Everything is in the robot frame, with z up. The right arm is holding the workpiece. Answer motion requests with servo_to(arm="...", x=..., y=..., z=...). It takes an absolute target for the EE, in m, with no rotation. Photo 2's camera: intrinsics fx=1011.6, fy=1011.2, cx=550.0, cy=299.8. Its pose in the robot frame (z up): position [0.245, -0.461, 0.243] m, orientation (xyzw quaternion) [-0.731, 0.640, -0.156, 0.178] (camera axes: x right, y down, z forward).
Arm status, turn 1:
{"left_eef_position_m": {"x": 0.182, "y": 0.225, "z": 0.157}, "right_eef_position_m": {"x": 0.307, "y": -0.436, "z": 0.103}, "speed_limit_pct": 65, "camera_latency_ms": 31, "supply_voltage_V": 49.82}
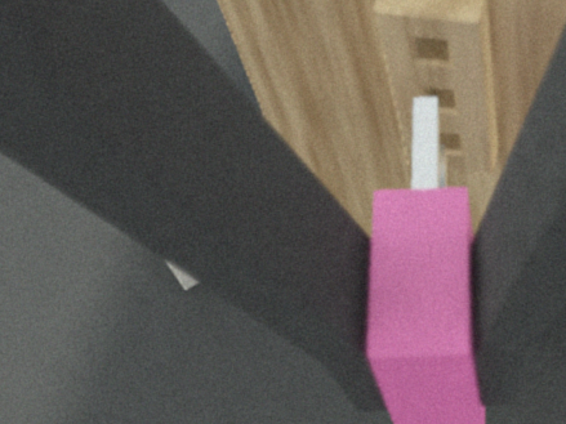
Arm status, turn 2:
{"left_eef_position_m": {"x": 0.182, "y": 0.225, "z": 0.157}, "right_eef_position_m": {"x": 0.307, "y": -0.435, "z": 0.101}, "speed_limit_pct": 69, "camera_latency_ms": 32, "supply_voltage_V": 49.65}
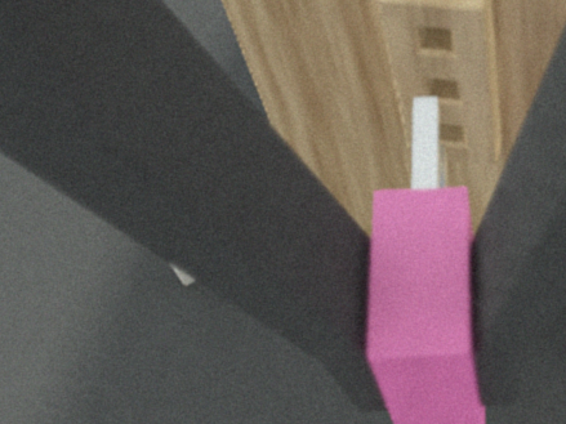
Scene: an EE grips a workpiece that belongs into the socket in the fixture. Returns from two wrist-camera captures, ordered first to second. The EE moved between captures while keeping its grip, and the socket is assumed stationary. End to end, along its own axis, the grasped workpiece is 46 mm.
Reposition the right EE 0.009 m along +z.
servo_to(arm="right", x=0.307, y=-0.435, z=0.110)
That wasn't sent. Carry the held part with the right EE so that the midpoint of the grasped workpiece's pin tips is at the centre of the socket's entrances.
servo_to(arm="right", x=0.316, y=-0.435, z=0.106)
